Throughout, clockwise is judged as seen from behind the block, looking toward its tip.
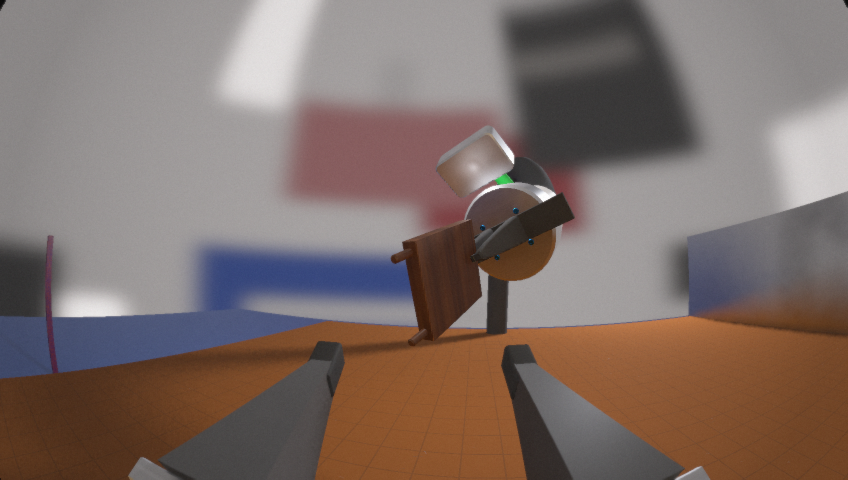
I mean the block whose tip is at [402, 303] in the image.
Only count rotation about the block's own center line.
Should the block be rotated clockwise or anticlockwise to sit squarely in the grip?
clockwise

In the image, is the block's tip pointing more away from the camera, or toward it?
toward
